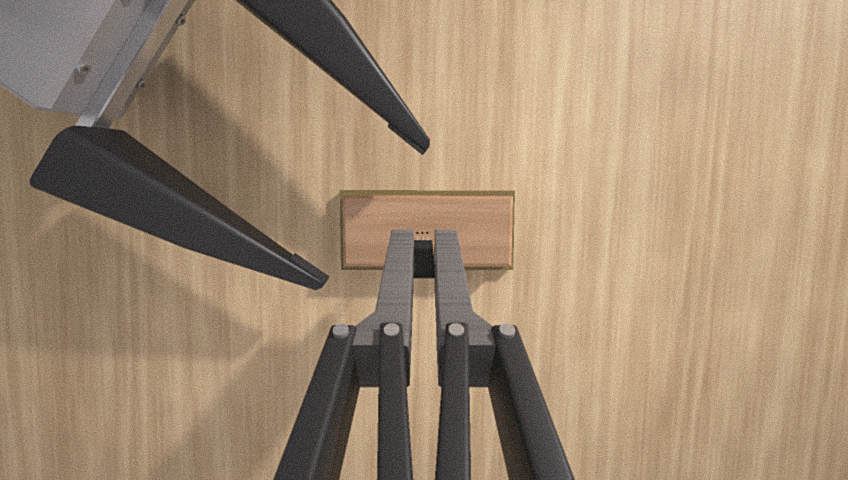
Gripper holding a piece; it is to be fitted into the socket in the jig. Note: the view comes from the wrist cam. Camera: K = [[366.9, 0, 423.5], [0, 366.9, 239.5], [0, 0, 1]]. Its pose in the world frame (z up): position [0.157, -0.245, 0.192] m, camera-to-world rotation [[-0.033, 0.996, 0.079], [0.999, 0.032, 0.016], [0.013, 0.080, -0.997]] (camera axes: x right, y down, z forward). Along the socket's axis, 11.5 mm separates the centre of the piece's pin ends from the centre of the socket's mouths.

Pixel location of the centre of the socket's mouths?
(422, 233)
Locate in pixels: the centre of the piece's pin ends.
(422, 236)
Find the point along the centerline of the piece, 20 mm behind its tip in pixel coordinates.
(423, 258)
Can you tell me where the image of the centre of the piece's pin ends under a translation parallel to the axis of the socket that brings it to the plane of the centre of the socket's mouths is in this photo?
(422, 235)
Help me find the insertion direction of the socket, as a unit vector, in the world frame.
[0.00, 0.00, -1.00]
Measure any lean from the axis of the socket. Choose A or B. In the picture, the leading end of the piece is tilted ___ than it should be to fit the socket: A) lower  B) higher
B
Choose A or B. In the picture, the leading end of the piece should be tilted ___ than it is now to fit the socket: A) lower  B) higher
A
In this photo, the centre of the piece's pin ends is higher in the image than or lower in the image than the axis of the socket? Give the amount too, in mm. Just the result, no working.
1.0 mm lower
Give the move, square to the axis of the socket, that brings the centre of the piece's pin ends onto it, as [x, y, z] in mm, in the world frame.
[-1.0, -0.1, 0.0]
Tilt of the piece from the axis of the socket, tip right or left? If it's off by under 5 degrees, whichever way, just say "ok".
ok
